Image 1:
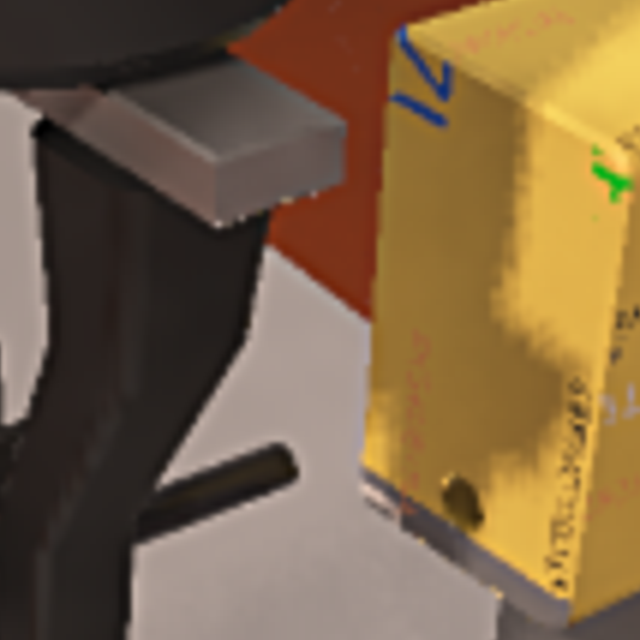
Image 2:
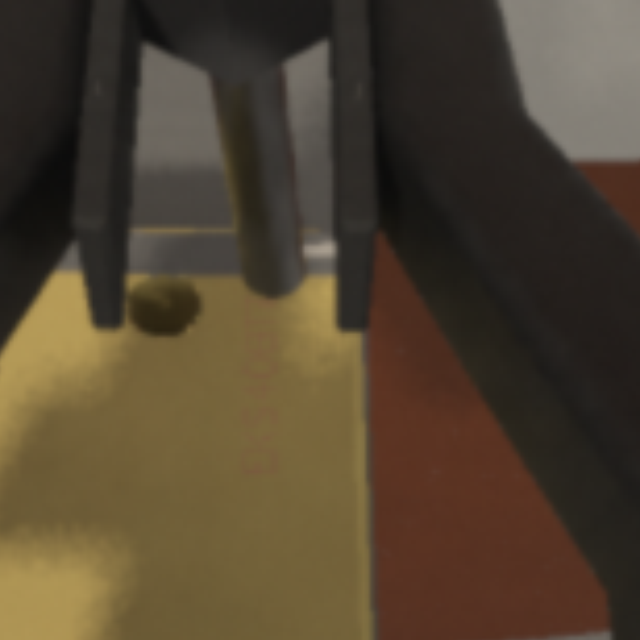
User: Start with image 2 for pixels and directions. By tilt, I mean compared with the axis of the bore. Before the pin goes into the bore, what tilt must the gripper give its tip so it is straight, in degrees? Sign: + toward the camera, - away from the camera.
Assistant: +4°
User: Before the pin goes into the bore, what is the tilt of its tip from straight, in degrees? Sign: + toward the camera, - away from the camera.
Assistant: -4°
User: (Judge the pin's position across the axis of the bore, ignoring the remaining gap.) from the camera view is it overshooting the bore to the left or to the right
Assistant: to the right
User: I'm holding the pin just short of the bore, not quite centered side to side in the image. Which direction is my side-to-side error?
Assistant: Rightward.
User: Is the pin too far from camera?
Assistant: No
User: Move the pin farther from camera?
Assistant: Yes
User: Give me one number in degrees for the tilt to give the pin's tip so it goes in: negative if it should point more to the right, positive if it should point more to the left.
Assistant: +3°
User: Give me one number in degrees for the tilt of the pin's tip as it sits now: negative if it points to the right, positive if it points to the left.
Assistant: -3°
